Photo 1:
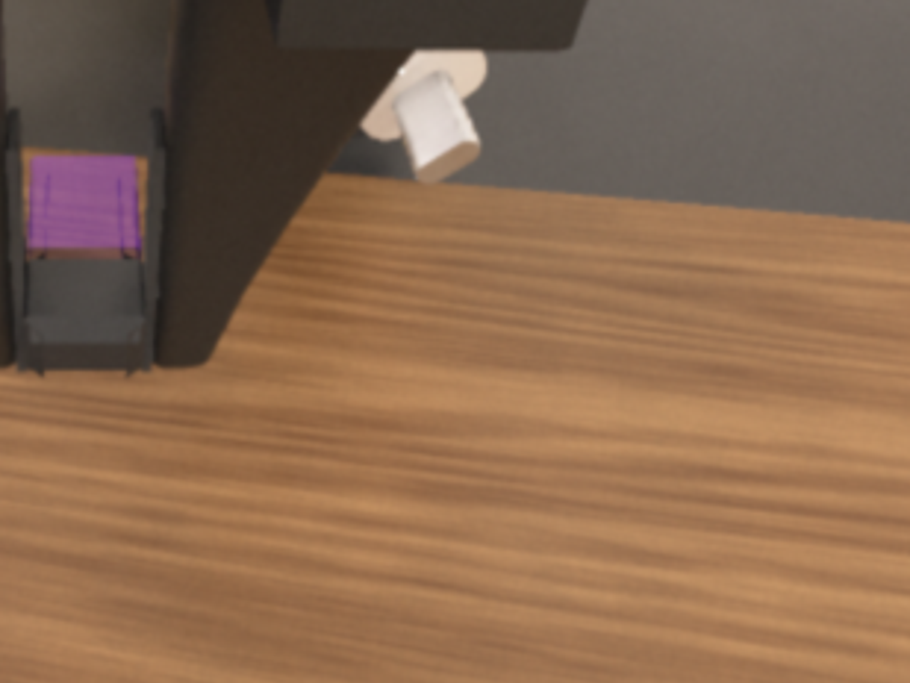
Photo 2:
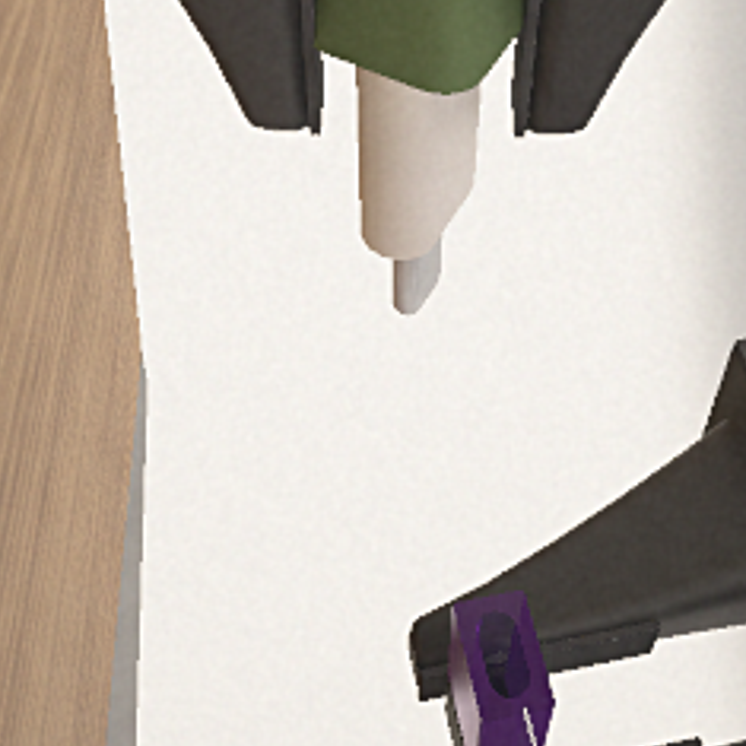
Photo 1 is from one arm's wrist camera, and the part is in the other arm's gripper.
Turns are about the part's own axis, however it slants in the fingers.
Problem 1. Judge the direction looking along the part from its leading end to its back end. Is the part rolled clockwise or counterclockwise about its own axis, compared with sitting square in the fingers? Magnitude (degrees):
28° counterclockwise

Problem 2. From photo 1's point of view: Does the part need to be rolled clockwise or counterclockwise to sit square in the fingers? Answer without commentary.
Clockwise

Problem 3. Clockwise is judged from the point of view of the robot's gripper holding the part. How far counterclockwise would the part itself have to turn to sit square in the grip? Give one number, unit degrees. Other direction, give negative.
+28
